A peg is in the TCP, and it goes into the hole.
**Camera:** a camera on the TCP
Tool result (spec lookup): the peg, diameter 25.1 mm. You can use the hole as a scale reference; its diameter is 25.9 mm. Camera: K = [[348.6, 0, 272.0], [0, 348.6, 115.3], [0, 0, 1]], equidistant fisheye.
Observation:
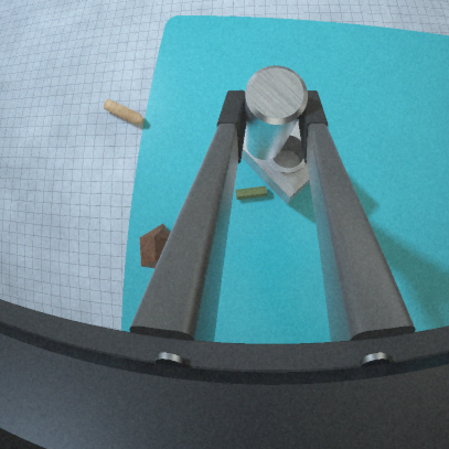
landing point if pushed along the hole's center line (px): (265, 152)
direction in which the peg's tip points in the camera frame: [-0.07, 0.26, 0.96]
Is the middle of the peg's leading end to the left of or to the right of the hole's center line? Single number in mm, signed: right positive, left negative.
-17.6
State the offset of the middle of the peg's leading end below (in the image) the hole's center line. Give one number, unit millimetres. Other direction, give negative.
1.1
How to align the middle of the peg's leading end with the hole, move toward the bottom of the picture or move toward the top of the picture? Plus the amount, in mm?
up, 1.1 mm
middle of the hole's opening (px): (288, 151)
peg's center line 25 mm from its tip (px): (266, 134)
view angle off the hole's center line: 13.9 degrees
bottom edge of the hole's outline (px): (288, 168)
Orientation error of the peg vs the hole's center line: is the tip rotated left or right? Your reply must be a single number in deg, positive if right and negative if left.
-4.2
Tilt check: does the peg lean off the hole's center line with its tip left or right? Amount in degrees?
left, 4.2 degrees
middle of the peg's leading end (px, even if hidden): (264, 142)
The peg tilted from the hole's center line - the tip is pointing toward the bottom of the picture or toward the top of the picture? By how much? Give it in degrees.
up, 4.1 degrees
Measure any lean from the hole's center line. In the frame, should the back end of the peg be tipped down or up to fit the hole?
up
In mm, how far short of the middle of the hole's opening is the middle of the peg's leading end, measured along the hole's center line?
Unclear when looking along the axis: probably 11 to 38 mm. A look from the side would settle it.
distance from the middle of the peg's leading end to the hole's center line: 17.6 mm
